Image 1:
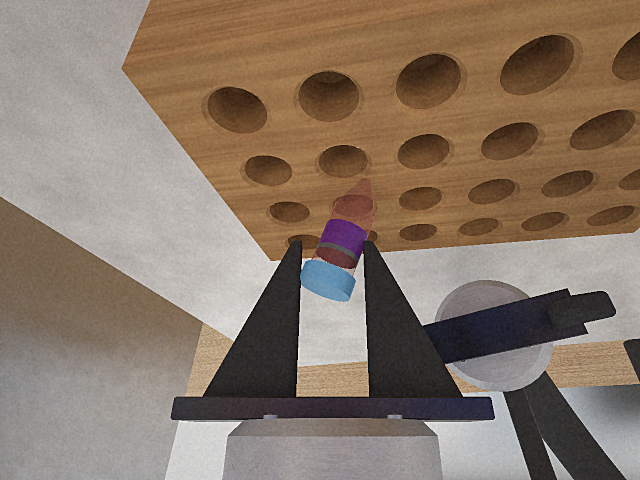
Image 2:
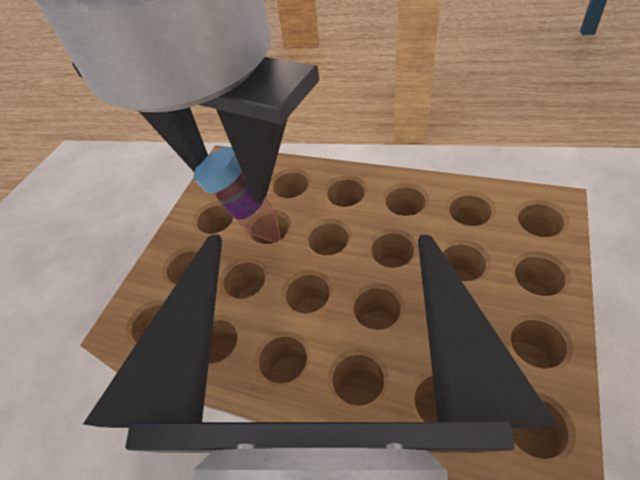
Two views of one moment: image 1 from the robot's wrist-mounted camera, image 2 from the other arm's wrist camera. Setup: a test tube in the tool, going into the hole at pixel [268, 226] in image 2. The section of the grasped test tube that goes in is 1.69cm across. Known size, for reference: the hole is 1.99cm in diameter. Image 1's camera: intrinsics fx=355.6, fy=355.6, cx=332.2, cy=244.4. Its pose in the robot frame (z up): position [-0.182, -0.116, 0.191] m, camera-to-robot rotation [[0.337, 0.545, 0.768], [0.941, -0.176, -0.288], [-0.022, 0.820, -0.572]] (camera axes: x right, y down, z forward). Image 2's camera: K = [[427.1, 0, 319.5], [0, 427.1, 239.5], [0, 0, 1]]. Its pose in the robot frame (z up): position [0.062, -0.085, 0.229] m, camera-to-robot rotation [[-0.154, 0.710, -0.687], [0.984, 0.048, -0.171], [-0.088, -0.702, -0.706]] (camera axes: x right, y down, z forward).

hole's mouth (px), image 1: (343, 165)
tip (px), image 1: (366, 181)
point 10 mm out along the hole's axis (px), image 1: (343, 185)
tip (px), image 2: (276, 239)
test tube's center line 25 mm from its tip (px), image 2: (247, 204)
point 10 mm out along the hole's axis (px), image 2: (264, 213)
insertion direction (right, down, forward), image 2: [0.13, 0.61, 0.78]
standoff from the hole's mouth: 2.5 mm
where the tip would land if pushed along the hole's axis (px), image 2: (277, 242)
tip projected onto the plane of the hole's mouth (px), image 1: (366, 176)
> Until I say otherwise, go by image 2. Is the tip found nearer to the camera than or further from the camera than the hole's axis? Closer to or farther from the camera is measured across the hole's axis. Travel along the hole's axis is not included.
nearer
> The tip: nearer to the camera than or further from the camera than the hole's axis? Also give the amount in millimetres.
12.0 mm nearer
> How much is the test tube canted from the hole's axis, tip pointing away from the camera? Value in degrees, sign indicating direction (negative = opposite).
-12.3
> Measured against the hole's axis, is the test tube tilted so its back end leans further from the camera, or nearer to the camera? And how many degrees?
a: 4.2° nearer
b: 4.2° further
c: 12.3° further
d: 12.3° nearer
c
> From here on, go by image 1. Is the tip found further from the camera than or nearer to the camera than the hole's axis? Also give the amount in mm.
7.7 mm further
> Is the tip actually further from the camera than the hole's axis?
yes
